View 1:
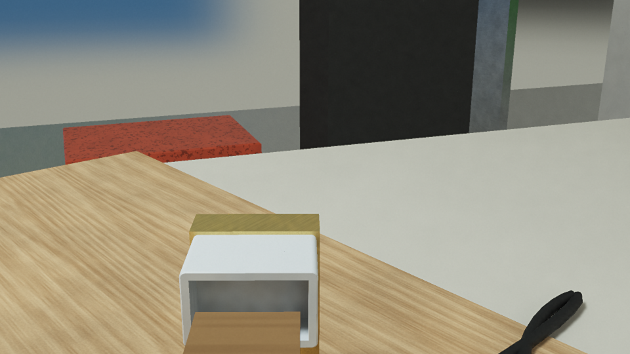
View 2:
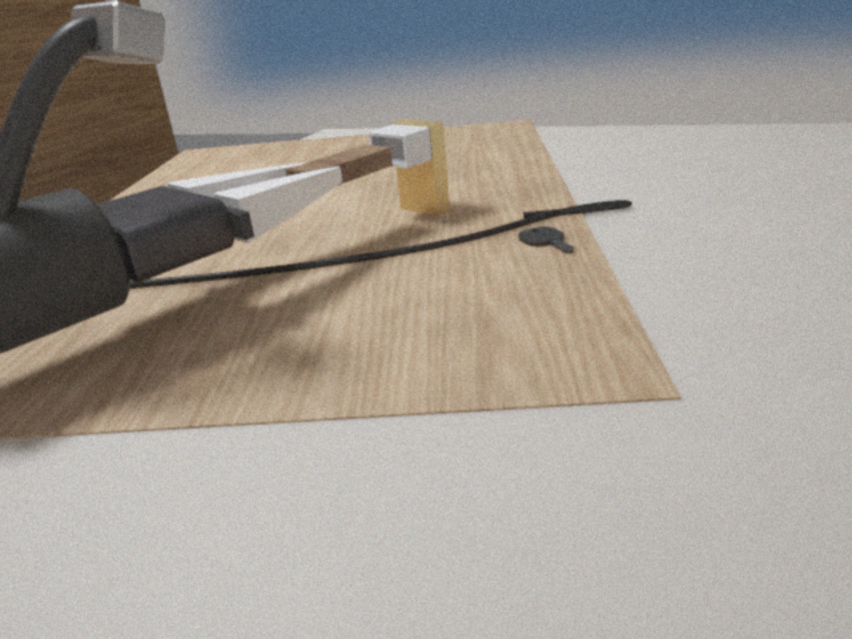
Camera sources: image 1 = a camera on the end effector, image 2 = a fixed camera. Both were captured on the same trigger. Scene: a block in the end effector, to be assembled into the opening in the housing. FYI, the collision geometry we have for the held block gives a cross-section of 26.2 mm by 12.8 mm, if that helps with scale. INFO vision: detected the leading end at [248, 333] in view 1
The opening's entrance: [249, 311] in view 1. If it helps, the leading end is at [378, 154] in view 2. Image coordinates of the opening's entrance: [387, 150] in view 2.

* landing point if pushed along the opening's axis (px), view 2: [388, 151]
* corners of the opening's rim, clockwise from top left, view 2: [370, 135], [402, 138], [405, 165], [374, 160]
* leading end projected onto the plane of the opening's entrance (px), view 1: [251, 314]
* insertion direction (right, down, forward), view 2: [0.66, -0.39, 0.64]
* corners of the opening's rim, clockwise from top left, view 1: [188, 280], [308, 280], [308, 340], [192, 341]
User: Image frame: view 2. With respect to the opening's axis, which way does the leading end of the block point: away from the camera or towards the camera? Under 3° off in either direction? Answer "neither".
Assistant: neither
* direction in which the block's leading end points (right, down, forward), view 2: [0.66, -0.39, 0.64]
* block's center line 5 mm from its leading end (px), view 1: [247, 344]
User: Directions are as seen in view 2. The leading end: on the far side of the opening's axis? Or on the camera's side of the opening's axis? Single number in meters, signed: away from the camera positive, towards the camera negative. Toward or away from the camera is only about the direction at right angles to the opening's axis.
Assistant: 0.000
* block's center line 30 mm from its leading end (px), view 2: [346, 165]
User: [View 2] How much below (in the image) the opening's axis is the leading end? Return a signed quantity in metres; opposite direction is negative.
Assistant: 0.001
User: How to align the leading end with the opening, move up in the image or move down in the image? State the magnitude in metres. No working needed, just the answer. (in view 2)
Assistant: up, 0.001 m
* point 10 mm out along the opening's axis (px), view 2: [377, 153]
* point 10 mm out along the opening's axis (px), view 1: [246, 330]
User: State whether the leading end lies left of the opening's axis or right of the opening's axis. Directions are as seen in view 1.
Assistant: right
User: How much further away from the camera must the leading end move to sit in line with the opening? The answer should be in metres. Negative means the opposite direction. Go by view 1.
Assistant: -0.001
